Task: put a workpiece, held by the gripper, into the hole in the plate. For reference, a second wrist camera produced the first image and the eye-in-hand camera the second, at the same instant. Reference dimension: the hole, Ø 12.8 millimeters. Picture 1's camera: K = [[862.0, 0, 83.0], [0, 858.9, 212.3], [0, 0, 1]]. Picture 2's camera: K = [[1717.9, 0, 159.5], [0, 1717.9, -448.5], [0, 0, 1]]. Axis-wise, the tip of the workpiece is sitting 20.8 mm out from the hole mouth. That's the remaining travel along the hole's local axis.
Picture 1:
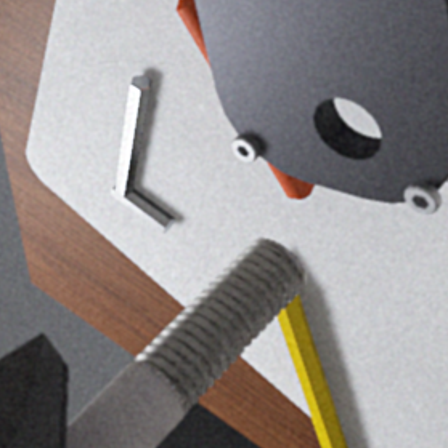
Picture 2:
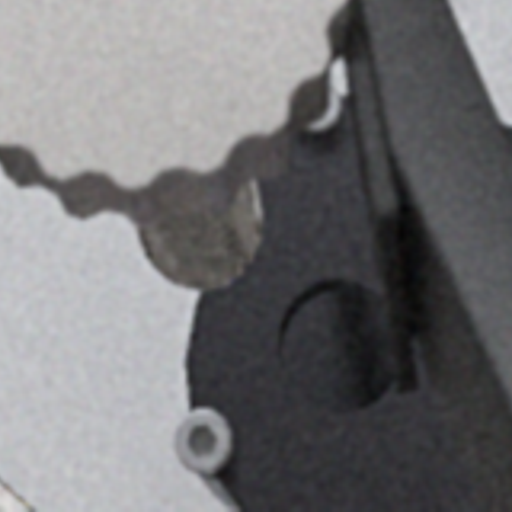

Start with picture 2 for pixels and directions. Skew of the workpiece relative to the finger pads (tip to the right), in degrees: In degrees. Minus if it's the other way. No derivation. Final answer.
-1
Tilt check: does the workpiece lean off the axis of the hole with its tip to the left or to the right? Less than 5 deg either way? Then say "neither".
neither
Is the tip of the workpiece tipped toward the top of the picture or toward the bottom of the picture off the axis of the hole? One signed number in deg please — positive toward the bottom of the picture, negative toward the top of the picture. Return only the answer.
+2
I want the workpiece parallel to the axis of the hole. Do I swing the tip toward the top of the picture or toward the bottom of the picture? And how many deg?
up, 2 deg
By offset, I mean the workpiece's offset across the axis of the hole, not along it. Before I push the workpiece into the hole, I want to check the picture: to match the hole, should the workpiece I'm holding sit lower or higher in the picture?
lower
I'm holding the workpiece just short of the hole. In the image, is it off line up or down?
up
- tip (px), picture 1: [279, 263]
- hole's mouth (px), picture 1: [346, 129]
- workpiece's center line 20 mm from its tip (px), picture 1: [204, 340]
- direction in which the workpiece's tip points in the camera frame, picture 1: [0.69, -0.60, 0.40]
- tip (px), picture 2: [200, 228]
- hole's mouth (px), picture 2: [339, 344]
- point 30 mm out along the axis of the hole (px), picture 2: [331, 285]
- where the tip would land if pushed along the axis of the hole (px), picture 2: [218, 273]
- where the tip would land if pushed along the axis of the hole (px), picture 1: [343, 189]
